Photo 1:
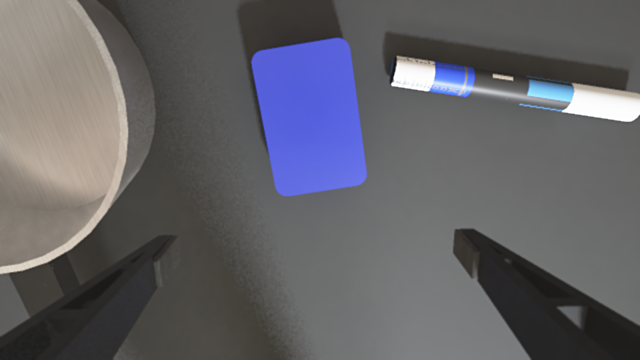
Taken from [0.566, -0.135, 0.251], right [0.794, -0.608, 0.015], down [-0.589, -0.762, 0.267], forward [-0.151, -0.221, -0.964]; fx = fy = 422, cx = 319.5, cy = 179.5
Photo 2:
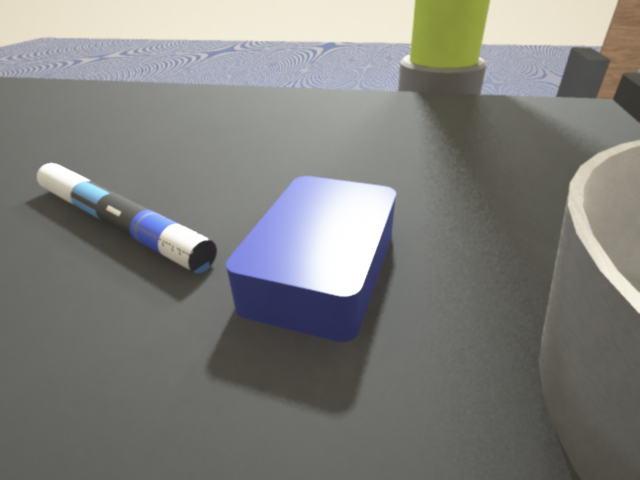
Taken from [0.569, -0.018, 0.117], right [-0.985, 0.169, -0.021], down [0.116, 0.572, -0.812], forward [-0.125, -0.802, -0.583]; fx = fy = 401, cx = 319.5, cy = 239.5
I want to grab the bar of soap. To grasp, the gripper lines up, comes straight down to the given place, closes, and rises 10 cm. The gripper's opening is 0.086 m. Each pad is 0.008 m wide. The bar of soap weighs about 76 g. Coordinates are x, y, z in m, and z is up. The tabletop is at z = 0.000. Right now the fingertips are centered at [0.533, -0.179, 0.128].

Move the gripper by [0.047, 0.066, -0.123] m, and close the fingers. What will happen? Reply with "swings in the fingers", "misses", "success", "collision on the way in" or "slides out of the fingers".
misses

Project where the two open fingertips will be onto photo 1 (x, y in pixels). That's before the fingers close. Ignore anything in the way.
[229, 14] and [388, 11]

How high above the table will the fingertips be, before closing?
0.006 m

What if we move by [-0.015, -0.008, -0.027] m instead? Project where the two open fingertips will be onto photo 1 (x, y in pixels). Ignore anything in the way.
[186, 256] and [409, 251]

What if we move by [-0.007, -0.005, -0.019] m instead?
[191, 244] and [428, 239]

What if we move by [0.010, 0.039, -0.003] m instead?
[119, 127] and [409, 122]

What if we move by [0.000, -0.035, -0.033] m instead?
[262, 275] and [473, 270]
